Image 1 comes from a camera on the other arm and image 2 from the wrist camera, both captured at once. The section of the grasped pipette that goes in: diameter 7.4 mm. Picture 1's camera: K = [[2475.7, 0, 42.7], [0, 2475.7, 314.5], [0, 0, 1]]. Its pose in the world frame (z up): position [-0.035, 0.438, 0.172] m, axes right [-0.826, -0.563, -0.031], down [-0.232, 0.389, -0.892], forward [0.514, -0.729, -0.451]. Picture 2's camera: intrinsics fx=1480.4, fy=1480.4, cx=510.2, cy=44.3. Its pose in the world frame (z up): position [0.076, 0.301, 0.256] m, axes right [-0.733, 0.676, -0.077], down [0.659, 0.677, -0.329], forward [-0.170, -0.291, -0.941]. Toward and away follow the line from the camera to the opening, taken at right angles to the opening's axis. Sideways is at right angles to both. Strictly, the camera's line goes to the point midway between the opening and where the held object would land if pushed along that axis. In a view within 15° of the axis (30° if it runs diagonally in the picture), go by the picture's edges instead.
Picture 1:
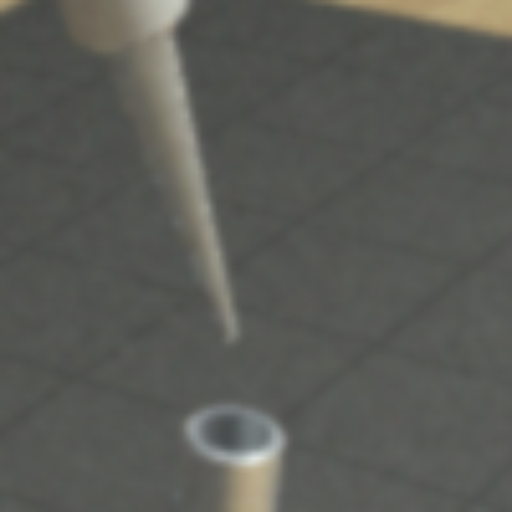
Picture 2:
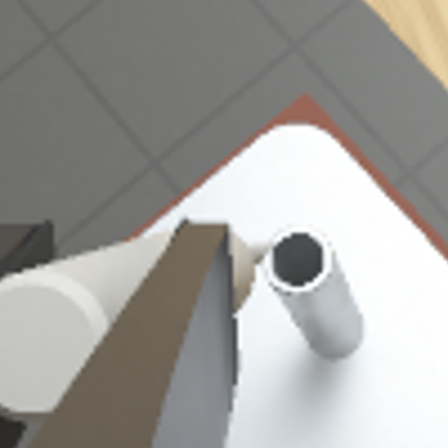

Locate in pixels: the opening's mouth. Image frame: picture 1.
(233, 432)
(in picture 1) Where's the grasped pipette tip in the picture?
(231, 337)
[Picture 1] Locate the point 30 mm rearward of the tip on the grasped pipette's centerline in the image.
(154, 99)
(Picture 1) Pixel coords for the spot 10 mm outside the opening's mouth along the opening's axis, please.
(242, 352)
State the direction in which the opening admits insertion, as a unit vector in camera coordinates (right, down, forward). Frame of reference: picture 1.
[-0.05, 0.87, 0.50]
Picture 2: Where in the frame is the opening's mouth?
(298, 259)
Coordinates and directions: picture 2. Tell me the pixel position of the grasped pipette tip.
(270, 243)
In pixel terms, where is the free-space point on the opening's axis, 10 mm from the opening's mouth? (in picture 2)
(288, 241)
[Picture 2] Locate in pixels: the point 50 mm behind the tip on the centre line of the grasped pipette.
(181, 283)
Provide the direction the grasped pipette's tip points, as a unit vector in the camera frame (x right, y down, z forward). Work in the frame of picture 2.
[0.03, 0.05, 1.00]
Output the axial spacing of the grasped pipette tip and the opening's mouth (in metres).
0.010 m
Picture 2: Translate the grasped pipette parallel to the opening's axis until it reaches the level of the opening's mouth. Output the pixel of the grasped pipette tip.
(281, 262)
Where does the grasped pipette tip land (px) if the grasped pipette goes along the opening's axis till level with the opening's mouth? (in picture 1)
(222, 420)
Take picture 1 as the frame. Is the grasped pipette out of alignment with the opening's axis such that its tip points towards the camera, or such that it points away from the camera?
away
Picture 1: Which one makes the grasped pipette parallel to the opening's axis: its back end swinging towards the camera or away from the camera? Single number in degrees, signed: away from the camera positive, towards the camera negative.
6
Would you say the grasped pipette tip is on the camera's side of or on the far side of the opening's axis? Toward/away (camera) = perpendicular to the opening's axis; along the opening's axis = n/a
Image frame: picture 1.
far side
